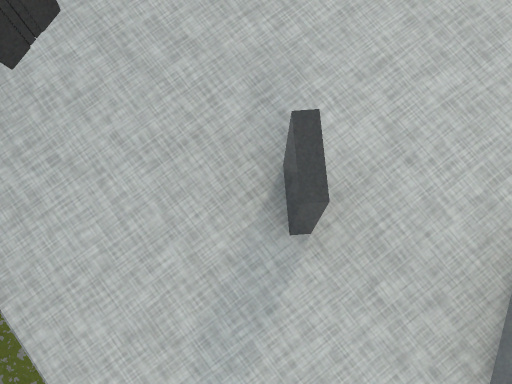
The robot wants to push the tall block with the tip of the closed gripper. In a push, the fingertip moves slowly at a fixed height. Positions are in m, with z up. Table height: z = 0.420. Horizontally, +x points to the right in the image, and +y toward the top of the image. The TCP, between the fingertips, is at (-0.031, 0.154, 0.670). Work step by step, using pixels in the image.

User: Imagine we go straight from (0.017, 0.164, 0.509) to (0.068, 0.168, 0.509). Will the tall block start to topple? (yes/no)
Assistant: Center of mass: (302, 180)
Path: (237, 167) to (332, 160)
The push is 0.089 m up, and the edge of the base is 0.007 m past the center of mass.
Tipping takes table friction over about 0.1, and most tables have more.
Answer: yes
